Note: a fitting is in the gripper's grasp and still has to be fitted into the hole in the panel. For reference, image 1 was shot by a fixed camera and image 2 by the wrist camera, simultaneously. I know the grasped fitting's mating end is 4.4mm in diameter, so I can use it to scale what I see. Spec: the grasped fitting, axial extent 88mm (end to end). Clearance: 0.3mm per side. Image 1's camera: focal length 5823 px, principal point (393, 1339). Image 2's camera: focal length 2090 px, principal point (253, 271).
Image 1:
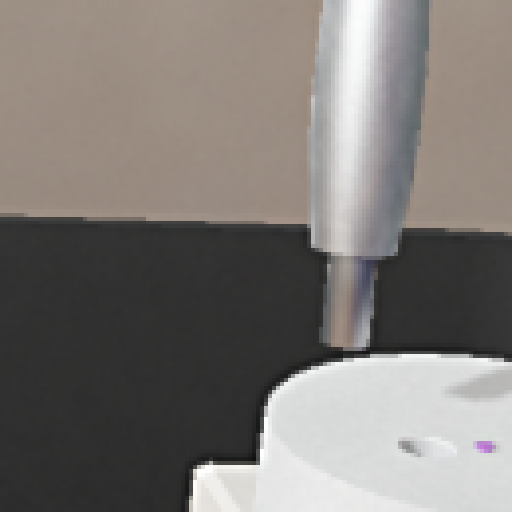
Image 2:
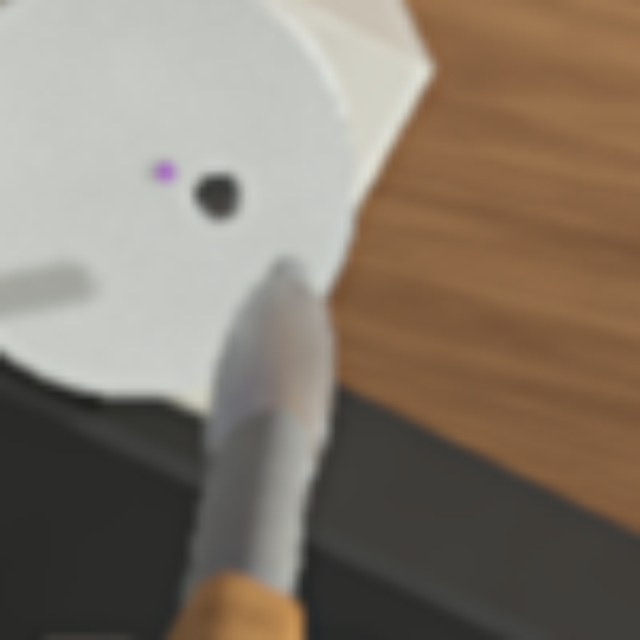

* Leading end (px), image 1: (344, 343)
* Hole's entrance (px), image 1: (427, 447)
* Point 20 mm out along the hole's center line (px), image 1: (455, 237)
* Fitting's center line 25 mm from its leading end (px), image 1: (371, 64)
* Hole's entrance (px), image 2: (216, 196)
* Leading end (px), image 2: (289, 276)
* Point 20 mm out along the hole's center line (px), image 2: (213, 252)
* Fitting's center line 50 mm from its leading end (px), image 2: (243, 555)
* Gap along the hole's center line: 9 mm
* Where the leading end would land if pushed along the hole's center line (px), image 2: (288, 249)
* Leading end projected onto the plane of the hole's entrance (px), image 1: (332, 439)
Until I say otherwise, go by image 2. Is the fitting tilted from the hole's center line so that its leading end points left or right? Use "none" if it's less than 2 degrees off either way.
Right
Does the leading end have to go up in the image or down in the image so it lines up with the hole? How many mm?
Up, 5 mm
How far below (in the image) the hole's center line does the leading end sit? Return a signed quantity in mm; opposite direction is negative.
5
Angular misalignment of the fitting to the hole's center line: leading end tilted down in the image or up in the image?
Up
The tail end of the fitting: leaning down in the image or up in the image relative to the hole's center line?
Down
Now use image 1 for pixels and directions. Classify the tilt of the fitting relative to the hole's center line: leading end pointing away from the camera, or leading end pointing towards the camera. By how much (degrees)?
Towards, 8.6 degrees
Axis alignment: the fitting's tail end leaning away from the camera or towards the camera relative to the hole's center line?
Away
